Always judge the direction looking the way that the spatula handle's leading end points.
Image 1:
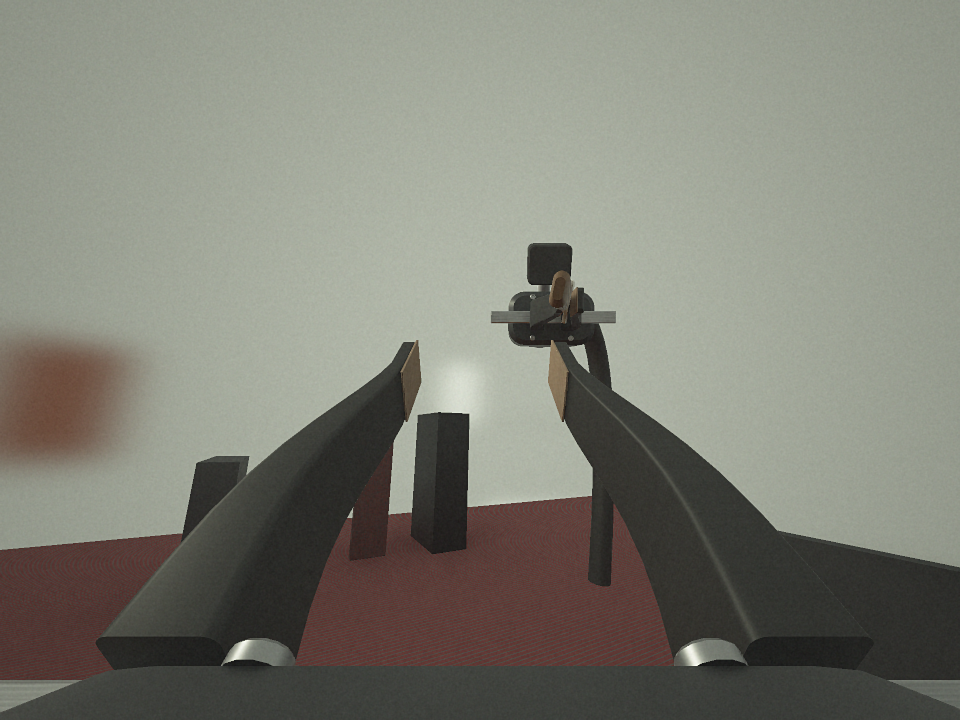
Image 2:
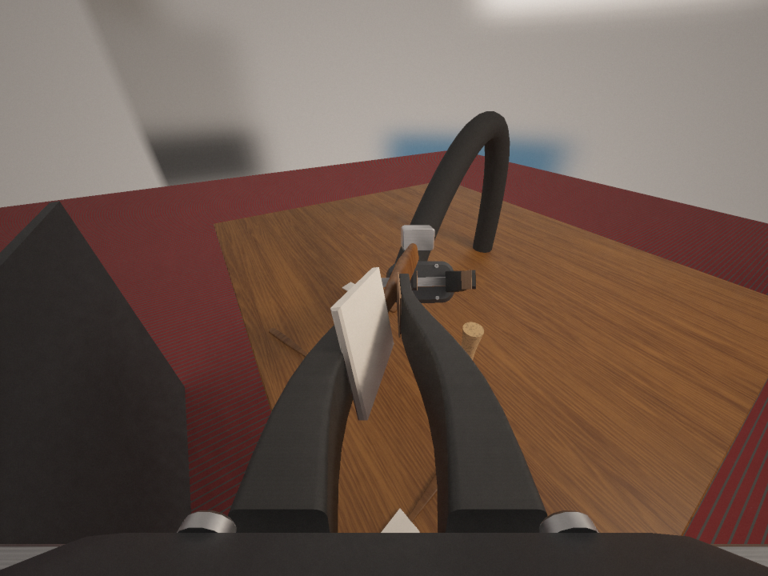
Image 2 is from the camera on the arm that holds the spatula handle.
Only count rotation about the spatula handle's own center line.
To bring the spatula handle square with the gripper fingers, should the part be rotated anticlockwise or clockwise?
Clockwise
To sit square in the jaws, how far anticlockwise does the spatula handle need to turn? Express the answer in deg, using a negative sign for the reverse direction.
-11
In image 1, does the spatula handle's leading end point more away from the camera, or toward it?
Toward
